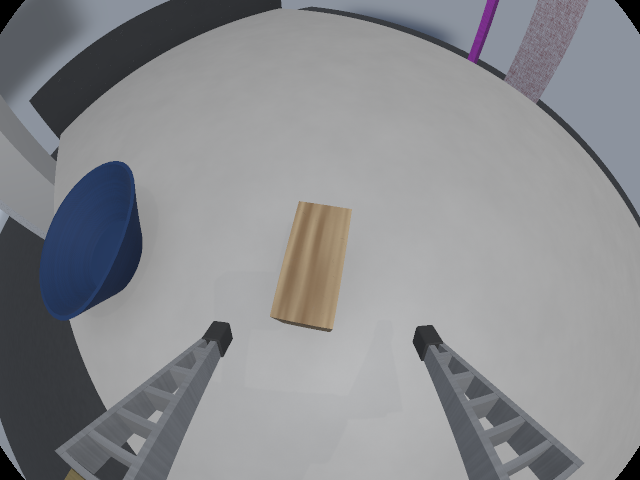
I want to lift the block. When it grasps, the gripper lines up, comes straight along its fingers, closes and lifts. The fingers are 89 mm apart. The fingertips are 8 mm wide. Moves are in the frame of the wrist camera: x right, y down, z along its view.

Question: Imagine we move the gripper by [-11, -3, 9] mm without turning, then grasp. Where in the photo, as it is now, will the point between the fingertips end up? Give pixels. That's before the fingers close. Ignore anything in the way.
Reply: [301, 324]

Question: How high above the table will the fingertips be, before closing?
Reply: 31 mm

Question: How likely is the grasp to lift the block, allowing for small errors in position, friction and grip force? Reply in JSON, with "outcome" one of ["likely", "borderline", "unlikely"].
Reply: {"outcome": "borderline"}
